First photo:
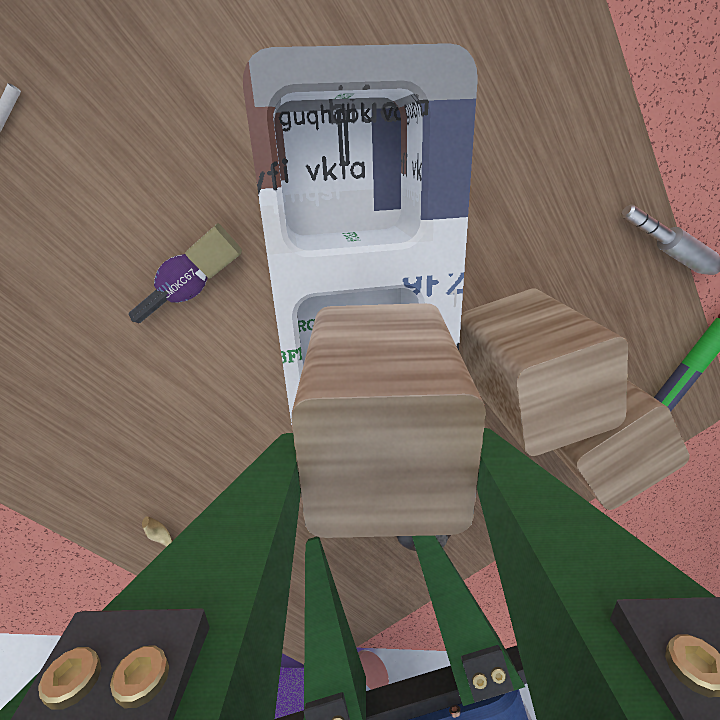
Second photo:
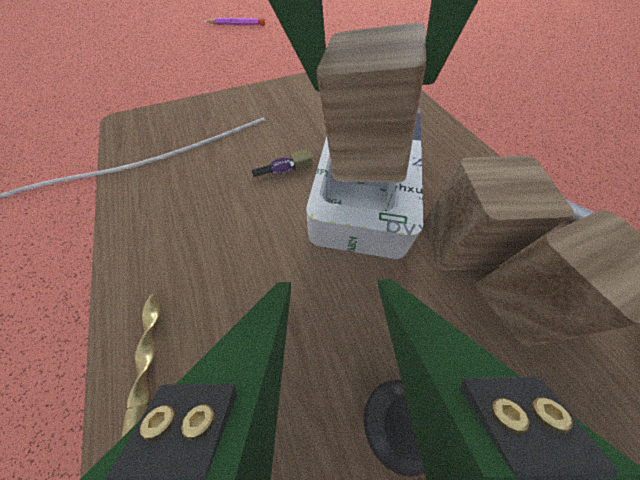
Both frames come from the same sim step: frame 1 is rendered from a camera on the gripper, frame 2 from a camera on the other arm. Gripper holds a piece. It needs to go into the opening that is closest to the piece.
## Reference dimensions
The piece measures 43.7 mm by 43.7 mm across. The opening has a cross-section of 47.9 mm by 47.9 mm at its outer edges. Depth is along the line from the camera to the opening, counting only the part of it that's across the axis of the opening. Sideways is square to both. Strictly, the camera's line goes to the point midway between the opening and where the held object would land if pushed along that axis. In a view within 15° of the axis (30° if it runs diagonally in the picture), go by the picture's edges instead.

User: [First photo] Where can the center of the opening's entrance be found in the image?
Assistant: [361, 350]

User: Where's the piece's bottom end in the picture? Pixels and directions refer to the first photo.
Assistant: [378, 361]

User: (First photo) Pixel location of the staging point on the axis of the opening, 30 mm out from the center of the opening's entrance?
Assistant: [376, 388]

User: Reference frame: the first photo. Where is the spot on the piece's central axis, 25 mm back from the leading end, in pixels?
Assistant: [381, 397]

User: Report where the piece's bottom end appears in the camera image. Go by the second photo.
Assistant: [371, 157]

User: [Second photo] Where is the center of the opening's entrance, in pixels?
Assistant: [361, 178]

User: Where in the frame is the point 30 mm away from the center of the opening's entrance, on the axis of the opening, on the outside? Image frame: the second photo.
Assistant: [368, 141]

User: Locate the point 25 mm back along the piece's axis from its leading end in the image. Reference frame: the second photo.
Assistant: [371, 120]

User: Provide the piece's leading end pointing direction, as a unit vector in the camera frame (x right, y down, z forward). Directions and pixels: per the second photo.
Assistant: [0.16, 0.54, 0.83]

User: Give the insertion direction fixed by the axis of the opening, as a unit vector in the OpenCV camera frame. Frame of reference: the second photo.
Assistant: [0.00, 0.51, 0.86]

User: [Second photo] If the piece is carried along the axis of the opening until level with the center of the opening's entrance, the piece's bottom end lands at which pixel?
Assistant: [367, 176]

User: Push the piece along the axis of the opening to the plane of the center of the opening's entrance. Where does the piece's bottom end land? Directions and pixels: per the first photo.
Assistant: [370, 343]

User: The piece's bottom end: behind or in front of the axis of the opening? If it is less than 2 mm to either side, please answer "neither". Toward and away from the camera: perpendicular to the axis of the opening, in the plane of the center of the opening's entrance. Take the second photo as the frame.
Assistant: Behind

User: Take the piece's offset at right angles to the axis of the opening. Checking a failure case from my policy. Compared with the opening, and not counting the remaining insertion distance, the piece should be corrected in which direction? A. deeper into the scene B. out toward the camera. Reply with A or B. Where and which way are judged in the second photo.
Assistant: B

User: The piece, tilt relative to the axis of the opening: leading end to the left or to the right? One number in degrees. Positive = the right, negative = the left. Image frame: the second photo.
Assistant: 10

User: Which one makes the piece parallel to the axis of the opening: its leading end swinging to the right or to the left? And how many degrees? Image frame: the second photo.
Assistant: Left, 10 degrees

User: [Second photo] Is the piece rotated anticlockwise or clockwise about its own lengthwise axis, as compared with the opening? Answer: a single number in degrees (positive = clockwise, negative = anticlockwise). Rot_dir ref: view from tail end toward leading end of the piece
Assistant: 1

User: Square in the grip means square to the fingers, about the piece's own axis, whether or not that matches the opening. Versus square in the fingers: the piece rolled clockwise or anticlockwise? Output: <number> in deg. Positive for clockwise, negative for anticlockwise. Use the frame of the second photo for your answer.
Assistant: 0

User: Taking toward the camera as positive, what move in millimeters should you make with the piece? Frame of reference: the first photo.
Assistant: -1.7 mm
